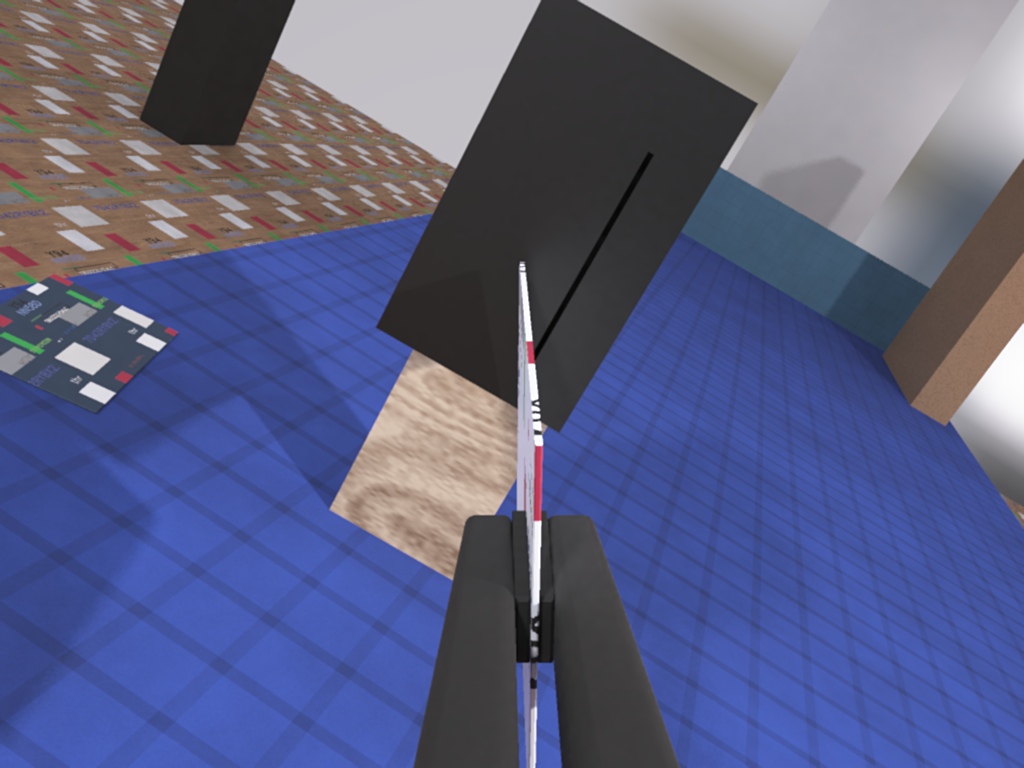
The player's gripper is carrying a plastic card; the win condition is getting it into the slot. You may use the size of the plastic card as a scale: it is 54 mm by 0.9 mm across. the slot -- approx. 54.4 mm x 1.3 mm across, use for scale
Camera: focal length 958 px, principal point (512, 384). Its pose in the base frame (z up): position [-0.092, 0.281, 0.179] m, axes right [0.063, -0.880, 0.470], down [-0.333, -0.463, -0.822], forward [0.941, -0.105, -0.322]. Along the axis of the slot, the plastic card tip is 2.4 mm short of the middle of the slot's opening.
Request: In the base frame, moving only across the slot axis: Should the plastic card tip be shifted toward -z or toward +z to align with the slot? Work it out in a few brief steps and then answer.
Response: Move to the right ≈ 12.3 mm, along [-0.10, -0.87, 0.48]
Move toward the bottom of the picture ≈ -24.2 mm, along [-0.05, -0.47, -0.88]
z: 12.3 × 0.48 + -24.2 × -0.88 = 27.2 mm
Final answer: +z

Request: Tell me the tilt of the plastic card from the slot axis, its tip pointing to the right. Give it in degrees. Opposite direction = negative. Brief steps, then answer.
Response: Tip at (520, 387)
50 mm back along its center line: (526, 501)
If it were straight, that would be at (472, 475)
The difference has a component of 53.1 px to the right
At about 6.12 px/mm, that's 53.1 / 6.12 = 8.7 mm
Its tail end leans asin(8.7 / 50) = 10° that way, so its tip points to the left
Final answer: -10

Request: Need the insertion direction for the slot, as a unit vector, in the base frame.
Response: [0.99, -0.11, 0.00]

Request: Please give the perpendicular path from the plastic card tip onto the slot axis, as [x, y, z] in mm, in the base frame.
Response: [0.1, 0.7, 27.2]

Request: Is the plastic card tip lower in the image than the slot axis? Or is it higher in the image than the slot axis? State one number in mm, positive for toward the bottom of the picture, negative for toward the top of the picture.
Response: 24.2

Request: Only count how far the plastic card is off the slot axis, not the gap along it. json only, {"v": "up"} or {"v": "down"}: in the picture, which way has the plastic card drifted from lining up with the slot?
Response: {"v": "down"}

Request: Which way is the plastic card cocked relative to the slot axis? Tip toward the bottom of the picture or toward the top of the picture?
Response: Up

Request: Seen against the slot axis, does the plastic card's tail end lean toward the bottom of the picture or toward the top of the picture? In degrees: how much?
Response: 5° down

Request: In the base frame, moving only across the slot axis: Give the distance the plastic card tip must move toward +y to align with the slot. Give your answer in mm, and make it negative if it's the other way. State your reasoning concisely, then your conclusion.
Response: Move to the right ≈ 12.3 mm, along [-0.10, -0.87, 0.48]
Move toward the bottom of the picture ≈ -24.2 mm, along [-0.05, -0.47, -0.88]
y: 12.3 × -0.87 + -24.2 × -0.47 = 0.7 mm
Final answer: 0.7

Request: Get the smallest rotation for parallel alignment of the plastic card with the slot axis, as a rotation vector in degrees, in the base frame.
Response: [0, 0, -11]

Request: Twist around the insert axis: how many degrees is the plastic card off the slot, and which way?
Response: 28°, counterclockwise

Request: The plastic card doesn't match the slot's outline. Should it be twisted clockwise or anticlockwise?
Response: clockwise
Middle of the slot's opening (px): (582, 273)
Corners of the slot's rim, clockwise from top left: (645, 156), (651, 159), (523, 380), (518, 377)
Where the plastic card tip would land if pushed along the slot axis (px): (522, 384)
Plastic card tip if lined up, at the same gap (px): (581, 275)
